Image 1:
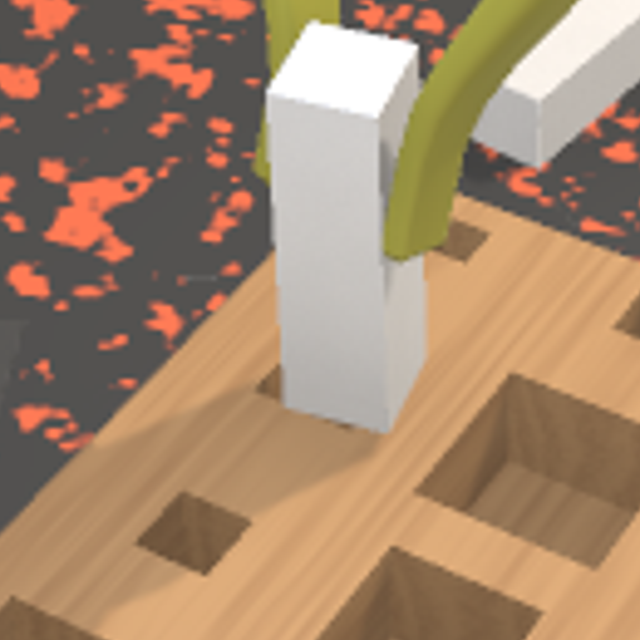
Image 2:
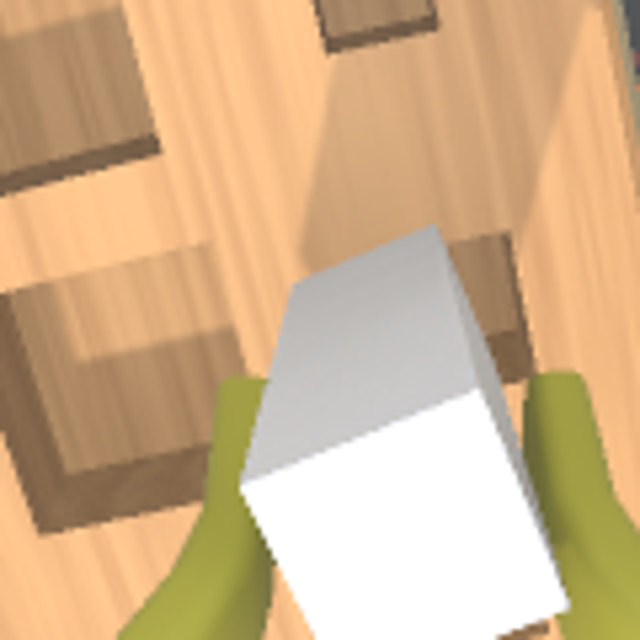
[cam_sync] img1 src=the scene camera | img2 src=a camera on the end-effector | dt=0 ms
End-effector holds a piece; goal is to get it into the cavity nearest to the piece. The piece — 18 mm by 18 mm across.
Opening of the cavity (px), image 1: (333, 376)
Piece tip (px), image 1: (356, 383)
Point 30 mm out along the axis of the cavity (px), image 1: (333, 234)
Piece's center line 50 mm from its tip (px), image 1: (346, 150)
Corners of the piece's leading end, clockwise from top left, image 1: (324, 333), (426, 358), (388, 435), (284, 409)
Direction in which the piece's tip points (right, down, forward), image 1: [0.01, 0.84, 0.54]
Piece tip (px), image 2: (394, 322)
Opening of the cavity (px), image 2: (446, 322)
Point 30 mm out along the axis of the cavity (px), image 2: (466, 415)
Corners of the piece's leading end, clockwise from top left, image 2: (292, 282), (435, 222), (493, 360), (354, 417)
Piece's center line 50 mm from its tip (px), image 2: (403, 469)
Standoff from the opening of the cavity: 3.3 mm
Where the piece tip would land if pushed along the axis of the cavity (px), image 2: (393, 313)
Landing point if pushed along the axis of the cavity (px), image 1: (356, 398)
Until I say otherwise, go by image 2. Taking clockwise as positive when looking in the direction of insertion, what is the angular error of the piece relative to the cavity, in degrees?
-10°
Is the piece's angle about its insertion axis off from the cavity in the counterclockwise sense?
Yes.
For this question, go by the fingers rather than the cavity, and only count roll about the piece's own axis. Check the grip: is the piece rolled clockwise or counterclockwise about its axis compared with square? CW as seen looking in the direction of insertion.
Counterclockwise
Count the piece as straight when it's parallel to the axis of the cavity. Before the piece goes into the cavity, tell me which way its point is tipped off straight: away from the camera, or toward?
Away
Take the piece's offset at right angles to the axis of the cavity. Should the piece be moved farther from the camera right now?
Yes
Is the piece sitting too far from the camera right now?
No
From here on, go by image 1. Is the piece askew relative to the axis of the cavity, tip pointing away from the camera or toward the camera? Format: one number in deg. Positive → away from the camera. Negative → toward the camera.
3
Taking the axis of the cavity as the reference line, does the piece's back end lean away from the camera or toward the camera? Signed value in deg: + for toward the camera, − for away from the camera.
3
